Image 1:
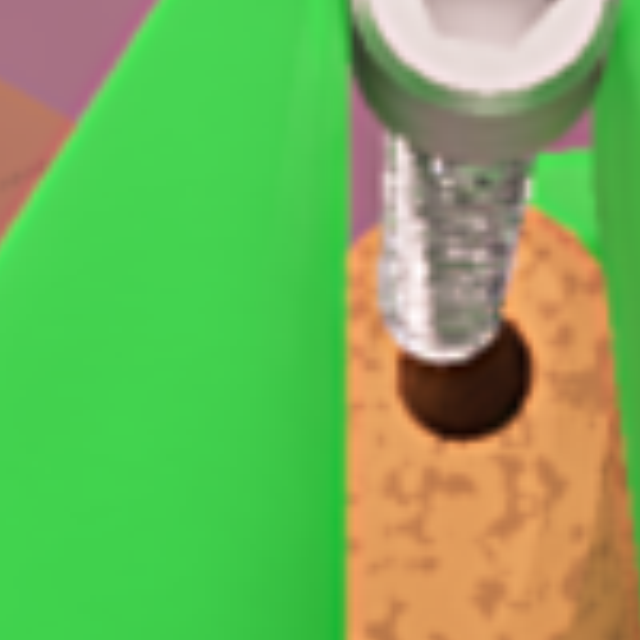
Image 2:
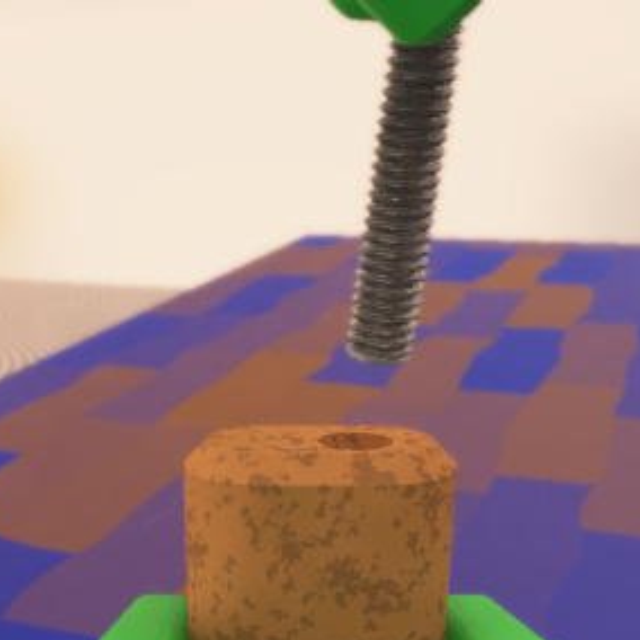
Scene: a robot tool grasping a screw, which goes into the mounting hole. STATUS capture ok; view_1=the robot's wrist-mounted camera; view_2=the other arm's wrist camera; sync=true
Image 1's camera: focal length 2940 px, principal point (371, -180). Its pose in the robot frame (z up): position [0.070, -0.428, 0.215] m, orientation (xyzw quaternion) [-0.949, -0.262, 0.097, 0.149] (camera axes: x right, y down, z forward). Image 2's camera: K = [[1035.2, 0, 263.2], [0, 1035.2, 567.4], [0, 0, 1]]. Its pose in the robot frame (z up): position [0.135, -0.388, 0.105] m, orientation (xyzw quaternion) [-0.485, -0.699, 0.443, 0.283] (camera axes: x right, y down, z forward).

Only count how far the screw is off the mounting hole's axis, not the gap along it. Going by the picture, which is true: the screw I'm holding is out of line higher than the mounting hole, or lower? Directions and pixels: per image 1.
higher
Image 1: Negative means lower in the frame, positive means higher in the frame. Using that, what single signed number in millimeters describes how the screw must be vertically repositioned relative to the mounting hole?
-1.7 mm
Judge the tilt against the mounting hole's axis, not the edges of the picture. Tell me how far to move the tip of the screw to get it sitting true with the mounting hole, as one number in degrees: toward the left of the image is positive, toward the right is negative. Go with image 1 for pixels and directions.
-12°
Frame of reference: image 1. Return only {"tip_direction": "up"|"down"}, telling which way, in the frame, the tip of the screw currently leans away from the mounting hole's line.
{"tip_direction": "down"}
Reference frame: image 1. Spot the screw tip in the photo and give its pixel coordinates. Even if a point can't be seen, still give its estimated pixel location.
(440, 299)
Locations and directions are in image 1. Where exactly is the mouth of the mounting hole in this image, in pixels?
(464, 372)
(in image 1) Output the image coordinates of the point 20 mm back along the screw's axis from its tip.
(460, 157)
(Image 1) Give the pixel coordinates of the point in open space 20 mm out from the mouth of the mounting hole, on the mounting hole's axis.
(384, 273)
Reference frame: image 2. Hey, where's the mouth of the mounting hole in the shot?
(355, 440)
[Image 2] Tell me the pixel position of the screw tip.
(378, 353)
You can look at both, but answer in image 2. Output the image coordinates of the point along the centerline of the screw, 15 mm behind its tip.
(405, 176)
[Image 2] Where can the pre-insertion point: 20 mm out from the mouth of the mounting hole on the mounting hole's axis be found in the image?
(363, 208)
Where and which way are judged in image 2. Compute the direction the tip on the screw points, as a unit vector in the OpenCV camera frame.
[-0.09, 0.84, 0.54]
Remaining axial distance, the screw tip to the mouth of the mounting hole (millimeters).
7.9 mm
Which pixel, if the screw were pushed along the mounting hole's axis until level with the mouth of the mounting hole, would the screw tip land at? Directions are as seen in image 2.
(375, 440)
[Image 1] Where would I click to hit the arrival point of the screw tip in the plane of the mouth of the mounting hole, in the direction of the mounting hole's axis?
(469, 336)
